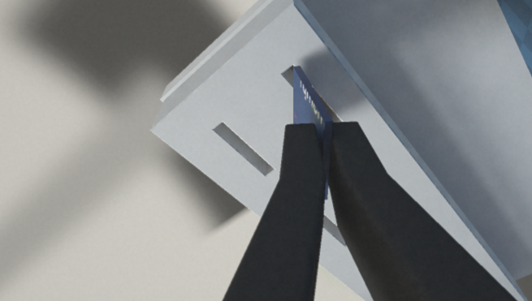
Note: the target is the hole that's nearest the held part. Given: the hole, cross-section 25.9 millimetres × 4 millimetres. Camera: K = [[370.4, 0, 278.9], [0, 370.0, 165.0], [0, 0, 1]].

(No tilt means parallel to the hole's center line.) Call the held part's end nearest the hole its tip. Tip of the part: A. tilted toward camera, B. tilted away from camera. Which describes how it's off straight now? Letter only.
A
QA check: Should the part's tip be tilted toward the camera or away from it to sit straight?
The tip should be tilted 2° away from the camera.
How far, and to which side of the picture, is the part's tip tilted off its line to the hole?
9° to the left
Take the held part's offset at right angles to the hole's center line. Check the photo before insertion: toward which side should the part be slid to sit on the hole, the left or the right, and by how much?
The right, 5.5 mm
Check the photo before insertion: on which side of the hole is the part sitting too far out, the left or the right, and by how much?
The left, 5.5 mm
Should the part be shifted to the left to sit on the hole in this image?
No
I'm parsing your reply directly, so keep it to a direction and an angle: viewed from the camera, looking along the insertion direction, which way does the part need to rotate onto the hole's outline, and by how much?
counterclockwise 39°
